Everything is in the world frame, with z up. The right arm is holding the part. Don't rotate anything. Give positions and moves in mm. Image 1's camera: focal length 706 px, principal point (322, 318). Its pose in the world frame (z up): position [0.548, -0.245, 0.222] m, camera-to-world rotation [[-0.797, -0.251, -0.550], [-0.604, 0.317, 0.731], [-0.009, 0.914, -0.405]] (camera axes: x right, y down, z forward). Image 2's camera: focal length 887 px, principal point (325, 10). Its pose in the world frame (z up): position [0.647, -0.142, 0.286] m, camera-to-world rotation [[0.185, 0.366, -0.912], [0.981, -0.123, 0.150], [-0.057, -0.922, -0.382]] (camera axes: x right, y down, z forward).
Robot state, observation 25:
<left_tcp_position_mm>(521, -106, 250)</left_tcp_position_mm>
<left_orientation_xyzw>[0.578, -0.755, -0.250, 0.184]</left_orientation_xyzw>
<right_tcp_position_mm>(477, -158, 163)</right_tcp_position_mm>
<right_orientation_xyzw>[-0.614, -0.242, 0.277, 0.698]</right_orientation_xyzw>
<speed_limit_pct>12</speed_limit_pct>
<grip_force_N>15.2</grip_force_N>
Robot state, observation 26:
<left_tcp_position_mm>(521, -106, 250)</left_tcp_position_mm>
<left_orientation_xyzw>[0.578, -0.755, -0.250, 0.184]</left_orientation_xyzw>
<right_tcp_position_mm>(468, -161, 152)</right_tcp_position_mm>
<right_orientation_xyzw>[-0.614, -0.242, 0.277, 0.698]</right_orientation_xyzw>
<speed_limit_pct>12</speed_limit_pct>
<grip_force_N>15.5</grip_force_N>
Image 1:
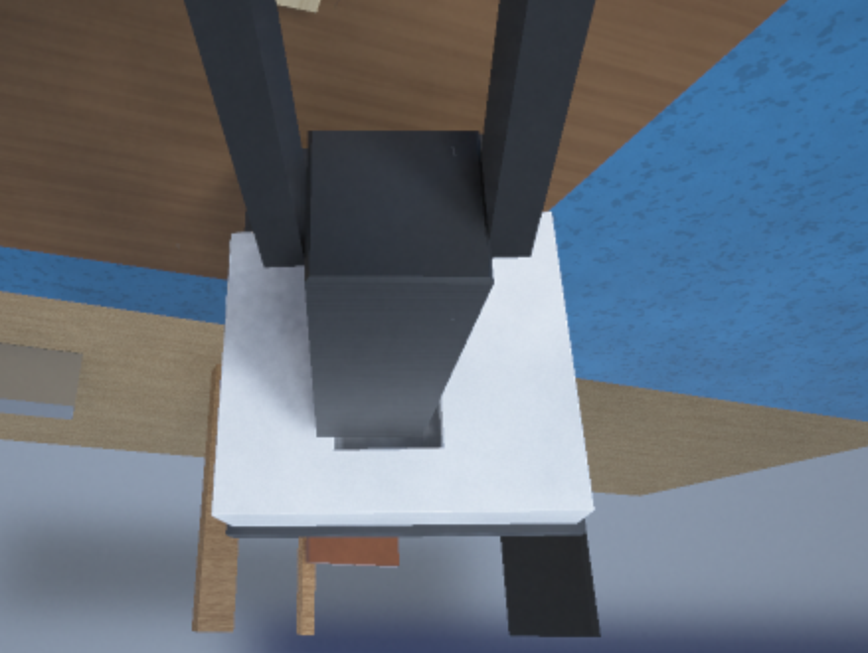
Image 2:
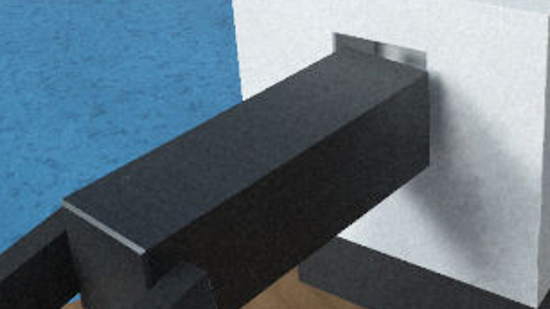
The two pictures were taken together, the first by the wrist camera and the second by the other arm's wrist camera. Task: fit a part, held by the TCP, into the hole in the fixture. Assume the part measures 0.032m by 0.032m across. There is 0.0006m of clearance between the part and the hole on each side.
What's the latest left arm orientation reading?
[0.578, -0.755, -0.250, 0.184]

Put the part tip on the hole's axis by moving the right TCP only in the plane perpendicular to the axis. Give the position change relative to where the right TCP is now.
(-4, -4, 2)
